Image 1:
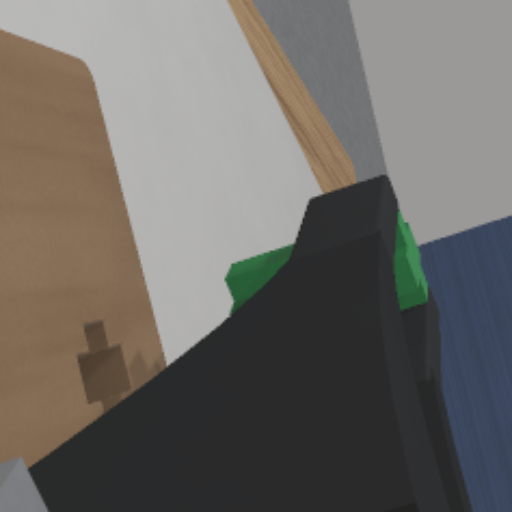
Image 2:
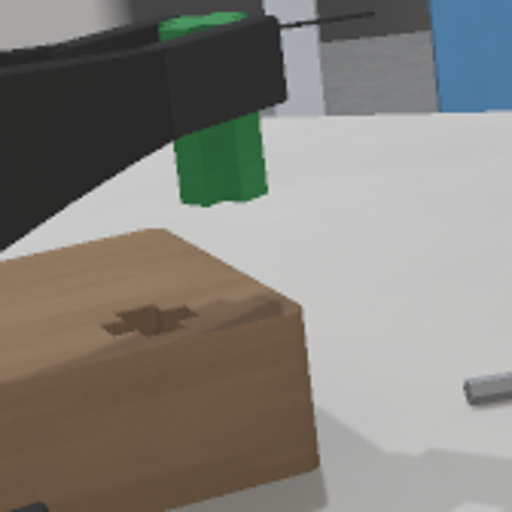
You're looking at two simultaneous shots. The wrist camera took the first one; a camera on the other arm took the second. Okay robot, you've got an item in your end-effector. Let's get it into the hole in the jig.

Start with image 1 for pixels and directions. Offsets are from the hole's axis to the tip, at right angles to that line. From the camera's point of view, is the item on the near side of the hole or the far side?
The far side.

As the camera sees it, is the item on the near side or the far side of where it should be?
the far side

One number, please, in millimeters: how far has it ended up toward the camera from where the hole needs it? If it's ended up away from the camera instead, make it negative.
-17.7 mm

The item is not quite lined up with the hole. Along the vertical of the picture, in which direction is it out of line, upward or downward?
Upward
